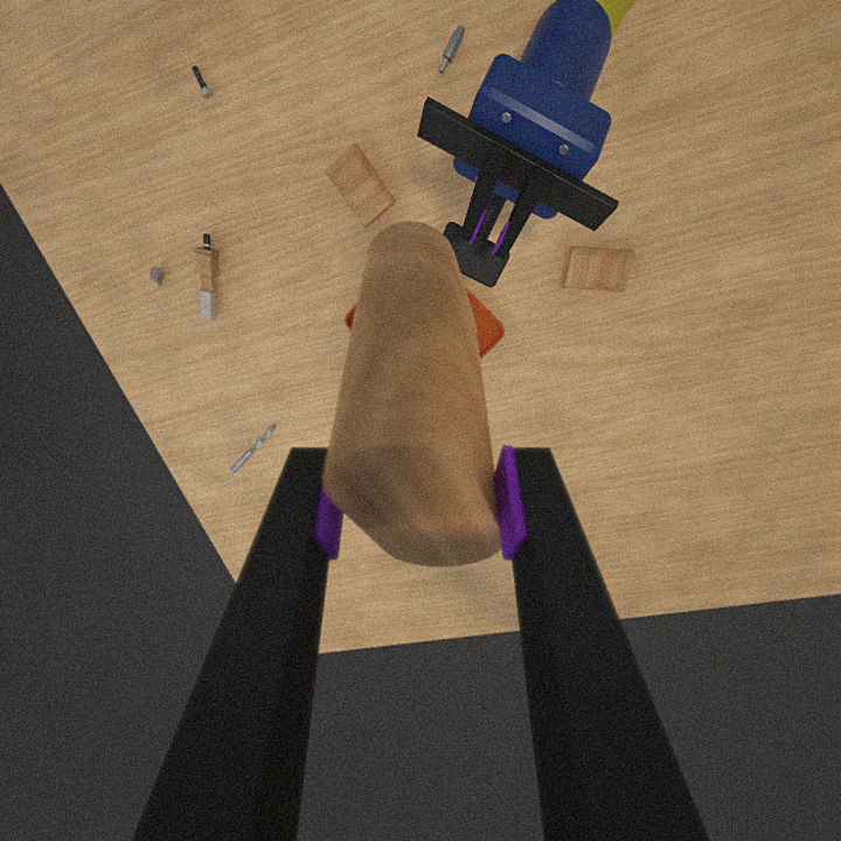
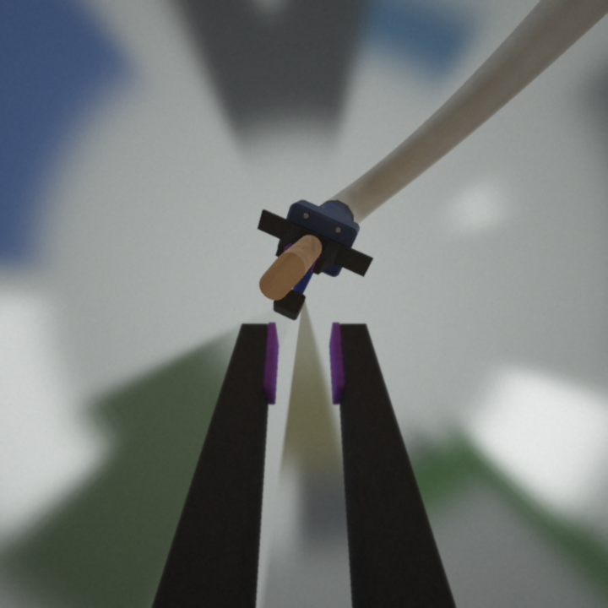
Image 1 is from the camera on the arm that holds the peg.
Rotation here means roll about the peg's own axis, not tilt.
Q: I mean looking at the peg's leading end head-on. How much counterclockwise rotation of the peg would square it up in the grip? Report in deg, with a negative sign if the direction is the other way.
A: 20
